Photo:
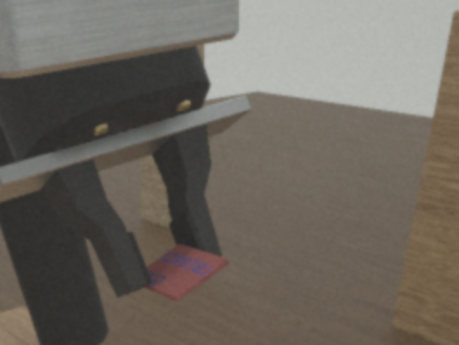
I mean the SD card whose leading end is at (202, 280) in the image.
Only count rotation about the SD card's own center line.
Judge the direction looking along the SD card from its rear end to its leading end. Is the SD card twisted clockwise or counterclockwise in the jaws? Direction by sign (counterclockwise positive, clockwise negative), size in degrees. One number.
-16
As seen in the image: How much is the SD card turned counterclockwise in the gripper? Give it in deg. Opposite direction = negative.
+16
